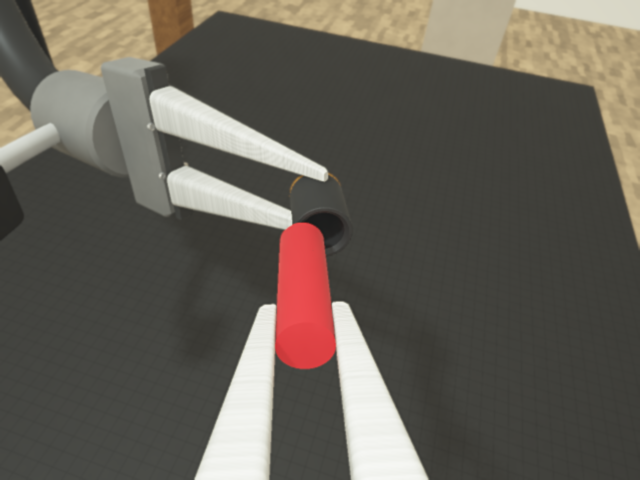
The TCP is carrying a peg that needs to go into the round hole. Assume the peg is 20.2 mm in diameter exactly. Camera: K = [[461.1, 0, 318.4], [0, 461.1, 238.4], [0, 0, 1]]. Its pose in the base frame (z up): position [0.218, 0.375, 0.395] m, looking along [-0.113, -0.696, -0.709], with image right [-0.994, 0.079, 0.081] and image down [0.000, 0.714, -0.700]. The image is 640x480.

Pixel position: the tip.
(302, 242)

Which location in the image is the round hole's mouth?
(323, 233)

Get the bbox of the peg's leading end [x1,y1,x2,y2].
[280, 222, 323, 260]

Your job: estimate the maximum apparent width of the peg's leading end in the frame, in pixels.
43 px

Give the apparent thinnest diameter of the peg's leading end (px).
37 px

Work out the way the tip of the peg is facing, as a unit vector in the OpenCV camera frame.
[-0.05, -0.49, 0.87]

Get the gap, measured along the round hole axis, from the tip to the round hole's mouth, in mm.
3.1 mm

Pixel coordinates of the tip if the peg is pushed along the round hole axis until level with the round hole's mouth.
(301, 238)

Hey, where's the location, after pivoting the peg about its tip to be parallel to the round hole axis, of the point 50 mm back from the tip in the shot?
(310, 317)

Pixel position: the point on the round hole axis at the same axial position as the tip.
(323, 237)

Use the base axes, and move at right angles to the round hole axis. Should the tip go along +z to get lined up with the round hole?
Yes

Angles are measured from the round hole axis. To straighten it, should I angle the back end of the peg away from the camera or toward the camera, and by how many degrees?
Away from the camera, 5 degrees

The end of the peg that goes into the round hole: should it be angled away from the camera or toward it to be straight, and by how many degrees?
Toward the camera, 5°

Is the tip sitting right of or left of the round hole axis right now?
Left

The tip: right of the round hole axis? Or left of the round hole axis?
Left

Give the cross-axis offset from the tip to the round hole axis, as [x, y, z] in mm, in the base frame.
[-10.0, -0.5, 2.6]

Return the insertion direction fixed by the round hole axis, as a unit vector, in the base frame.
[0.00, -0.98, -0.20]

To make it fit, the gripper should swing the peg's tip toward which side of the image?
Left

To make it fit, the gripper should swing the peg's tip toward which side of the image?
Left
